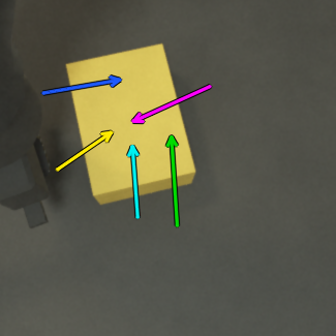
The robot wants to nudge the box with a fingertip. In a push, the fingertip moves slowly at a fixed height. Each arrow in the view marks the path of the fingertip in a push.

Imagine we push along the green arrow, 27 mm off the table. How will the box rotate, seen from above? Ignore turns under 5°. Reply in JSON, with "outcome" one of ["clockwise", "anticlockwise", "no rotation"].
{"outcome": "anticlockwise"}
